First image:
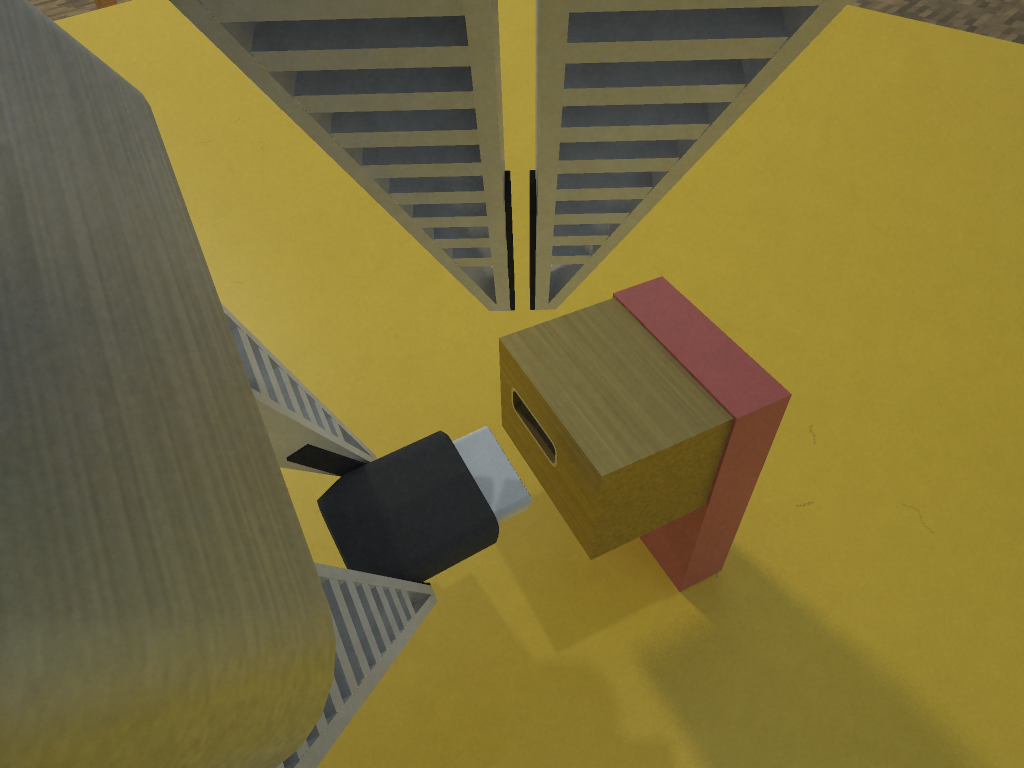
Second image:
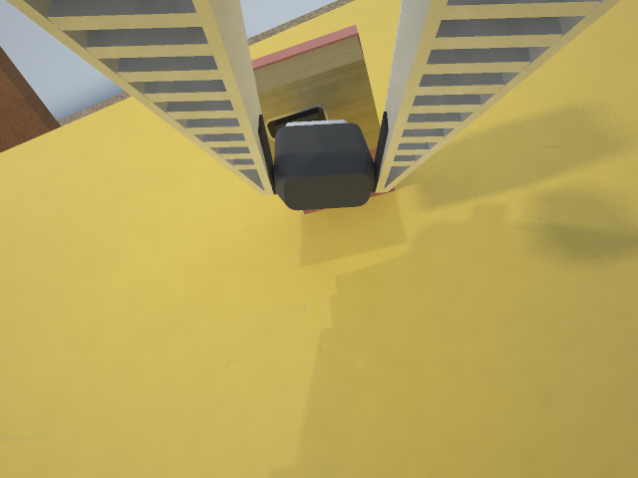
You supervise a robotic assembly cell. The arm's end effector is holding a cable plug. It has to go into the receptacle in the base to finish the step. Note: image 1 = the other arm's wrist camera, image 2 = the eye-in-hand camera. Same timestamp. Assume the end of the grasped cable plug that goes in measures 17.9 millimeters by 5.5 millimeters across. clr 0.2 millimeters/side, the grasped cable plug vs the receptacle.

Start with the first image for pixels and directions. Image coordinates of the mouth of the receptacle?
[533, 426]
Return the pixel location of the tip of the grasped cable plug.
[507, 465]
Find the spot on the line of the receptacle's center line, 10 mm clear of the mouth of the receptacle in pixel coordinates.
[489, 443]
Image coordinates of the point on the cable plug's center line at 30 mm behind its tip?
[365, 536]
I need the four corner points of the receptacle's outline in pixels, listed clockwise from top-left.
[513, 387], [555, 447], [554, 466], [513, 406]
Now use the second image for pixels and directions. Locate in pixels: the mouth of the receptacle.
[296, 123]
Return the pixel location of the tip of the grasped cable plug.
[316, 129]
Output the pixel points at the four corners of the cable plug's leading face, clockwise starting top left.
[285, 122], [347, 119], [347, 137], [286, 140]
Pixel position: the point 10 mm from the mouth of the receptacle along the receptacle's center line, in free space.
[294, 136]
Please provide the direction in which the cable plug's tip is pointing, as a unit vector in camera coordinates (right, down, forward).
[-0.07, -0.61, 0.79]
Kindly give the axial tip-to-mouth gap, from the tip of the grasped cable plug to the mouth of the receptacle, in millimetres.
9.2 mm
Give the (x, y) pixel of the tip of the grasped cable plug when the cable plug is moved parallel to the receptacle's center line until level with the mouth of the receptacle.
[316, 117]
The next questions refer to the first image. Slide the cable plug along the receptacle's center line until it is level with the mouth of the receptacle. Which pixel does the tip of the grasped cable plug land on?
[548, 448]
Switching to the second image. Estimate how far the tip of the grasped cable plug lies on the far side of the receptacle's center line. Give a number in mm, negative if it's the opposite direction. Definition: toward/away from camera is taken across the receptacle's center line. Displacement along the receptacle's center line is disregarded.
-2.3
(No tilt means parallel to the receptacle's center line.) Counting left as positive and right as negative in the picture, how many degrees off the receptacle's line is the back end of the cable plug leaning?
-4°
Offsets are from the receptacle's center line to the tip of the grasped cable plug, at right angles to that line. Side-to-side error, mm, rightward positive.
6.1 mm
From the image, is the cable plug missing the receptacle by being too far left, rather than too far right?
No
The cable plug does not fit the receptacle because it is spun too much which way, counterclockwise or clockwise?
clockwise
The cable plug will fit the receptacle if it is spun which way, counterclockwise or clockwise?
counterclockwise
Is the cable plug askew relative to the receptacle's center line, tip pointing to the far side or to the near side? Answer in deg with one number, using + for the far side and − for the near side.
1
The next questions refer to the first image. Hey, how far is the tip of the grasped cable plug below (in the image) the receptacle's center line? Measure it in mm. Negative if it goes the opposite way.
5.4
